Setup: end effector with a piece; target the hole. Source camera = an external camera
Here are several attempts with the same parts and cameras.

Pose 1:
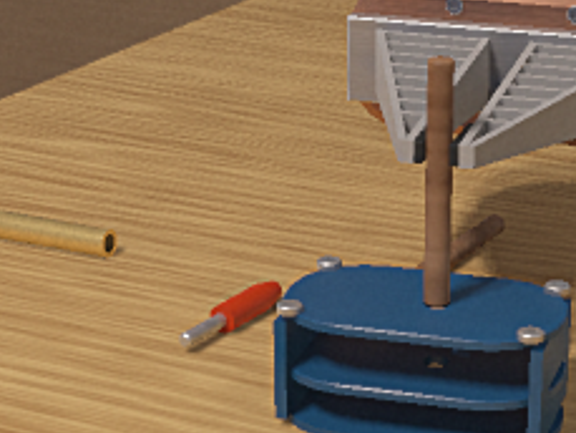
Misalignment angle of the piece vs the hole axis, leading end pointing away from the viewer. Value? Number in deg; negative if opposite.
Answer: 0
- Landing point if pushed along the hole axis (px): (436, 303)
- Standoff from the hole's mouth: 0.2 mm

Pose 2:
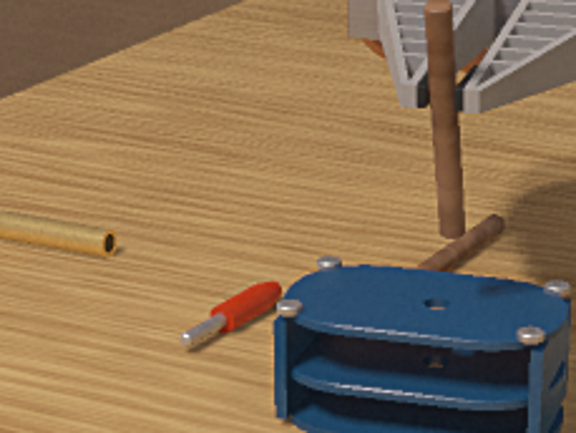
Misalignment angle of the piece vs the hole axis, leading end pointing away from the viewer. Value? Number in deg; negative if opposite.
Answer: +14
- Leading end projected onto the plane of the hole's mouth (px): (451, 305)
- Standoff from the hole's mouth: 19.0 mm

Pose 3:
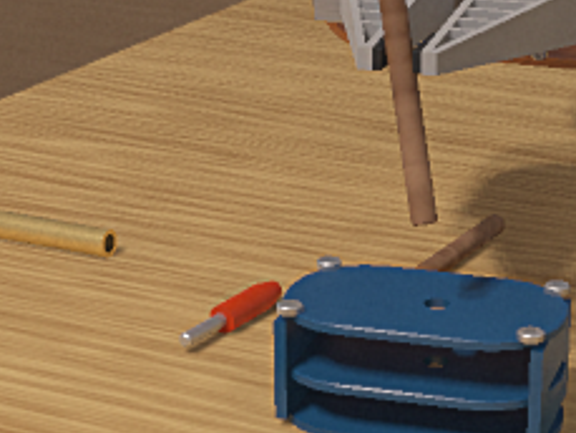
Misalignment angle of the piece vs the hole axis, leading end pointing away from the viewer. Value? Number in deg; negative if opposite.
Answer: -14
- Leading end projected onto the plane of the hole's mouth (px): (423, 311)
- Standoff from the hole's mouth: 22.6 mm

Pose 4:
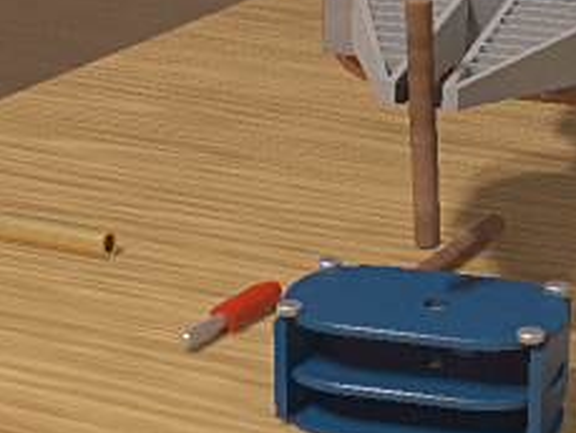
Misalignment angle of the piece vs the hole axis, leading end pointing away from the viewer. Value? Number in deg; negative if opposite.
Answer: +1
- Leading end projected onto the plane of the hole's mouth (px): (426, 299)
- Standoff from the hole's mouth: 14.2 mm

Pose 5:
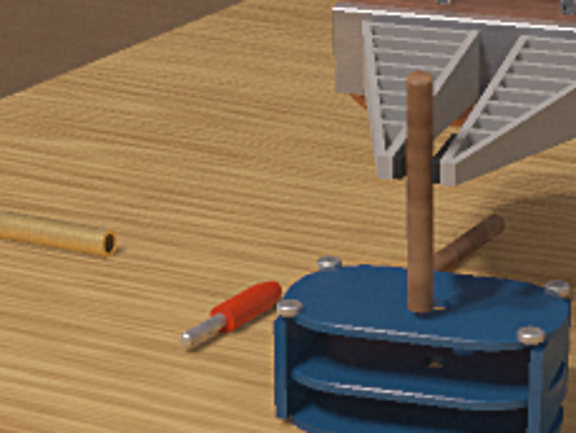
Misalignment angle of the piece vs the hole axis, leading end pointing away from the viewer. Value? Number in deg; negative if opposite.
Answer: +11
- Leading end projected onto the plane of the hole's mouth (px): (420, 317)
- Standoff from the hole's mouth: 2.6 mm

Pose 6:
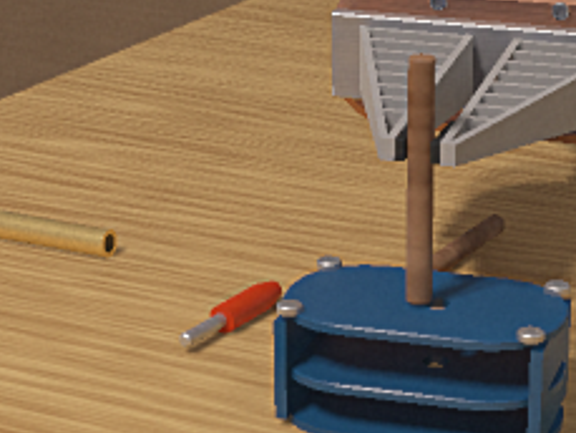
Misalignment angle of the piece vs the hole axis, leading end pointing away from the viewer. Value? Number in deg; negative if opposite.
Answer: 0
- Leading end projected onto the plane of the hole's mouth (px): (418, 304)
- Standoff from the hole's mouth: 1.0 mm

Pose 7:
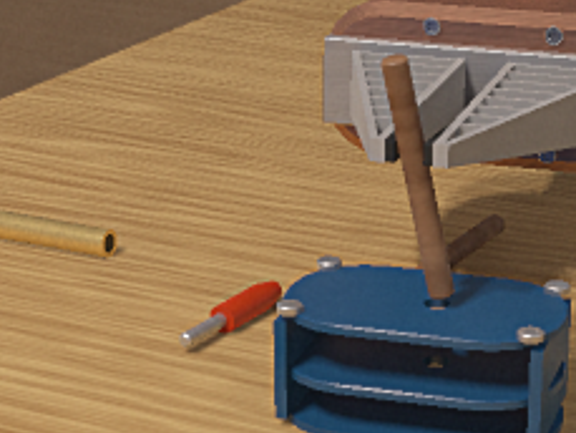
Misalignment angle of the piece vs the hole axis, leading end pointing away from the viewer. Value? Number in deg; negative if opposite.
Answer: +5
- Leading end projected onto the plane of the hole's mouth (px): (441, 306)
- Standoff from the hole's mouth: 3.2 mm

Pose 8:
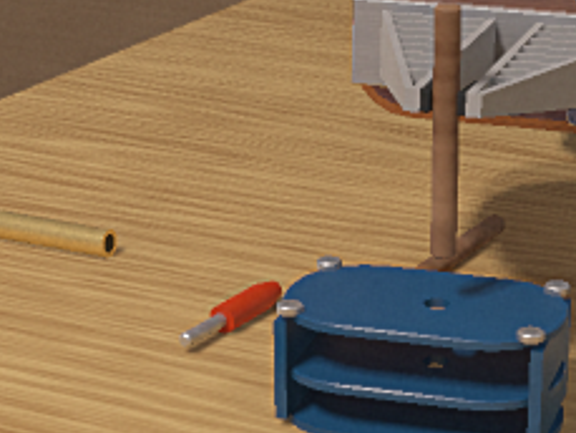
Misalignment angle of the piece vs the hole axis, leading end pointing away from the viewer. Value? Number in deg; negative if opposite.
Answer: 0
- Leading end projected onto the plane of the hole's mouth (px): (442, 302)
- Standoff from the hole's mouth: 12.6 mm
